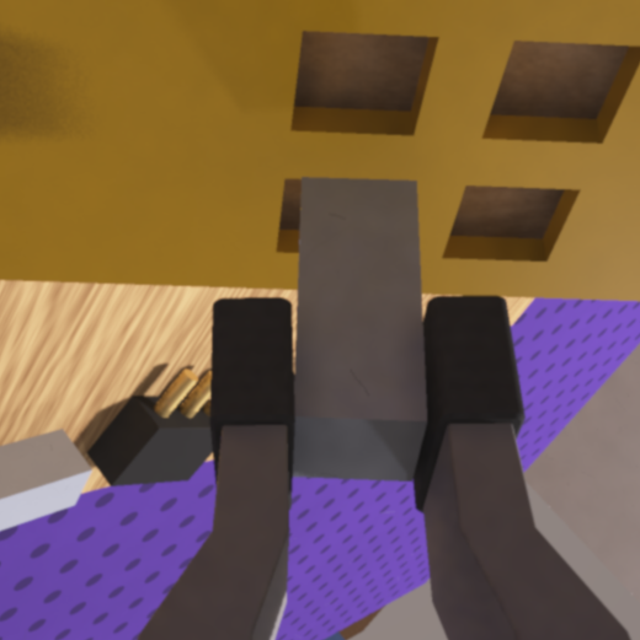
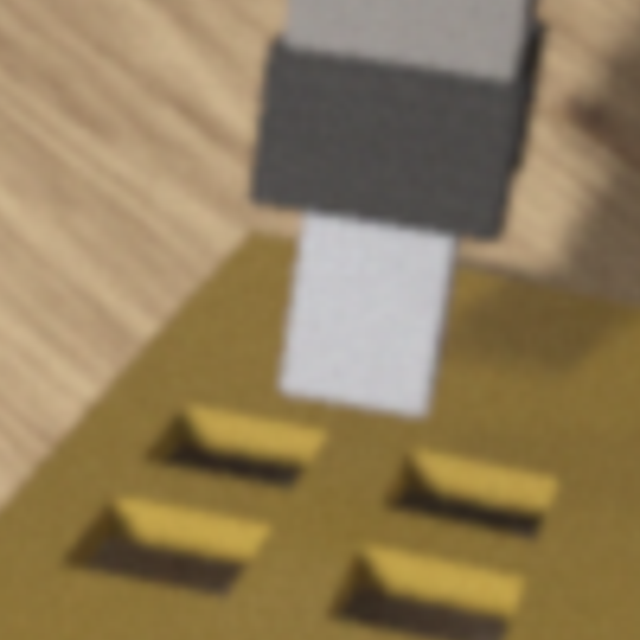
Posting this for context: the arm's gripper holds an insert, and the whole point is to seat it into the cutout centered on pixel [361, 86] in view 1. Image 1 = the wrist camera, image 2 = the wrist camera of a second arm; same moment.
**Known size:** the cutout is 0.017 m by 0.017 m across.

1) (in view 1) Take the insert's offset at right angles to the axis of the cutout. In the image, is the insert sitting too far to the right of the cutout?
No
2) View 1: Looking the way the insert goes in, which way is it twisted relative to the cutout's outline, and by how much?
Counterclockwise, 4.0°
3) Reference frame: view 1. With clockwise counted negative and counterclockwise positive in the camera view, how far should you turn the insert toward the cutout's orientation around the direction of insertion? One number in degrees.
-4.0°
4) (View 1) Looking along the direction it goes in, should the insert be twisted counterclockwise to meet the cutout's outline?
No.
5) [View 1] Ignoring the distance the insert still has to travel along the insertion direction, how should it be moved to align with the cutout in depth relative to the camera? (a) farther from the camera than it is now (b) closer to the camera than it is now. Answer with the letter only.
b
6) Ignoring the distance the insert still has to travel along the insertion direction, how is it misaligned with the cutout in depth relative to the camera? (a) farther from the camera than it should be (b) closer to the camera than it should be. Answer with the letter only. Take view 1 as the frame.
a
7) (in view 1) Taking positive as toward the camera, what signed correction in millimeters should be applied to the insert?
+13.3 mm
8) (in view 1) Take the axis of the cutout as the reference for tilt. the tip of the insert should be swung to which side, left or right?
left
